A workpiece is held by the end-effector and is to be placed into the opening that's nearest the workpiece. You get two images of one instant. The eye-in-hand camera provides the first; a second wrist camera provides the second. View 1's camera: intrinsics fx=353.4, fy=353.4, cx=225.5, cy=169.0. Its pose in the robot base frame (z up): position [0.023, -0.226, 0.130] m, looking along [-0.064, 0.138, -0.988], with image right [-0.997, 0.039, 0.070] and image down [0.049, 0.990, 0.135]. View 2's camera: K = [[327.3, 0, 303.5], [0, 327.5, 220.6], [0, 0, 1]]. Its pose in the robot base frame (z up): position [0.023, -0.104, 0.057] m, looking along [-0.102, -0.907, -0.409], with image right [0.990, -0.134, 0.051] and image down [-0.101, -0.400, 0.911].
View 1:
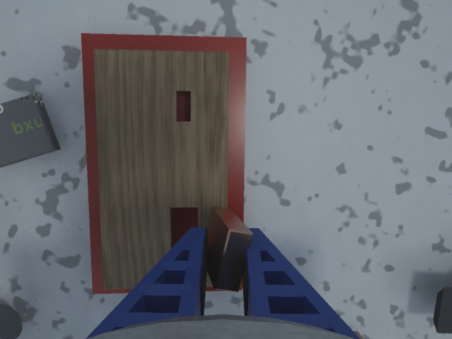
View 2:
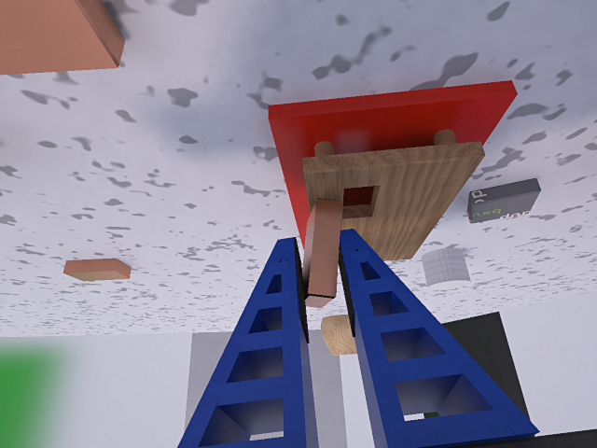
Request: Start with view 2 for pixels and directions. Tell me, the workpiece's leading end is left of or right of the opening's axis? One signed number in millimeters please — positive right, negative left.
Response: -10
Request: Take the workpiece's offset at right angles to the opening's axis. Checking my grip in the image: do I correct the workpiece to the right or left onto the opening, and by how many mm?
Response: Right, 10 mm
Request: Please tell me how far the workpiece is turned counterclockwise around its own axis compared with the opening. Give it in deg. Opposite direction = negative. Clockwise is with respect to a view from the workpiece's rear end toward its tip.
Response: -13
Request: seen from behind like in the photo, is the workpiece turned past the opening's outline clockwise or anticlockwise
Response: clockwise
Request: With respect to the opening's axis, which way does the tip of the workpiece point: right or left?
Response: Right
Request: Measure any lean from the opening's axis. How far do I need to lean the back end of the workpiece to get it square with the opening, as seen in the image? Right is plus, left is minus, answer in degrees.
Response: 8°
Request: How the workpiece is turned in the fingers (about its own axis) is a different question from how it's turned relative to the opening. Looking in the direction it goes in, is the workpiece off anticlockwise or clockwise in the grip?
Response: clockwise
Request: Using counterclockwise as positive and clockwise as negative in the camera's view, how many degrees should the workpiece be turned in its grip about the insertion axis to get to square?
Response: +13°
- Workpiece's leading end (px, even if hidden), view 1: (215, 231)
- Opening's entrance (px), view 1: (184, 235)
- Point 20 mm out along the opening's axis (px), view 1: (180, 258)
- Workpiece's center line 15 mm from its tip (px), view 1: (225, 247)
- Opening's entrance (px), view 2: (359, 203)
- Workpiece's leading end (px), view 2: (323, 211)
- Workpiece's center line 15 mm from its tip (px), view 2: (319, 261)
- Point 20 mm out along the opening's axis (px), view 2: (368, 272)
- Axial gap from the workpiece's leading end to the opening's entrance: 1 mm
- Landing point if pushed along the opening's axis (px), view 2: (322, 209)
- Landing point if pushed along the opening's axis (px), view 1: (215, 230)
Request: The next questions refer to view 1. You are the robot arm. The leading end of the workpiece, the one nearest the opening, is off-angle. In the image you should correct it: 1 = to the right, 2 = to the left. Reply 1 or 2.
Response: 1
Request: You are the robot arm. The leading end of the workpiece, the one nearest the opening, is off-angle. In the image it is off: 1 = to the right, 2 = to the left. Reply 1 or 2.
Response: 2
